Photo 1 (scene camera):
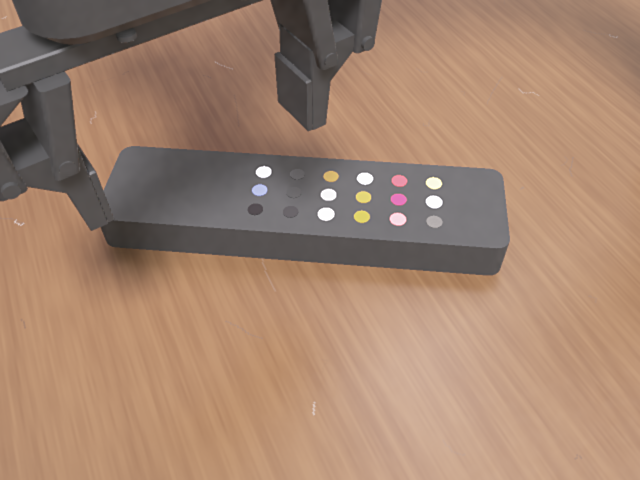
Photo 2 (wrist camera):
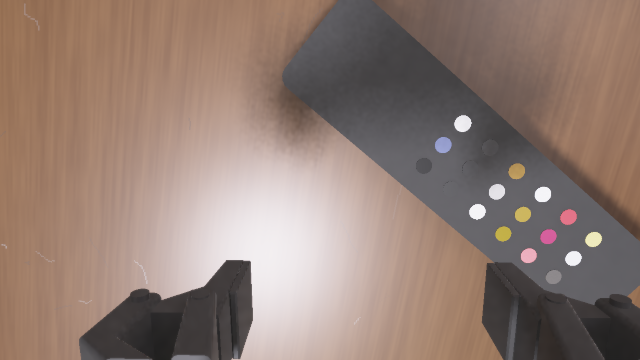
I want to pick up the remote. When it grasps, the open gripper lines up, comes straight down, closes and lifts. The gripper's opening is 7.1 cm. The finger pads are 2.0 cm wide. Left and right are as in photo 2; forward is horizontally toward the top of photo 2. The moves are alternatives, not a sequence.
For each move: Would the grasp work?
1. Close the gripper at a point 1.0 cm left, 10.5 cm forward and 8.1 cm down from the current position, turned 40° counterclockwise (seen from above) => No
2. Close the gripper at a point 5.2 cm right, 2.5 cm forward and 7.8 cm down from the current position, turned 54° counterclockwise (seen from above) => Yes
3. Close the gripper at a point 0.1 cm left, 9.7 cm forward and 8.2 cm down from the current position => No
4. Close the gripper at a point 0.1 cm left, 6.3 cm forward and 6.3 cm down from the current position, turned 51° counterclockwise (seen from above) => No
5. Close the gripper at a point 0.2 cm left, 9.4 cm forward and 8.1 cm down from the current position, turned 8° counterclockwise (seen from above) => No
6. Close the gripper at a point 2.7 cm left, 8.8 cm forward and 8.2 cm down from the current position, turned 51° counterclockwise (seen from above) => No
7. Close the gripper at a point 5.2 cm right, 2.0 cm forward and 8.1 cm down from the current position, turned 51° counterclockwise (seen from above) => Yes
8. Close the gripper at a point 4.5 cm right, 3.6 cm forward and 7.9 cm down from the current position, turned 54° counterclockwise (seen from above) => Yes
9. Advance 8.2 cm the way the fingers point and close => No
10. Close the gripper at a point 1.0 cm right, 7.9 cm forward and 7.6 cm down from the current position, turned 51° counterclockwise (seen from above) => No
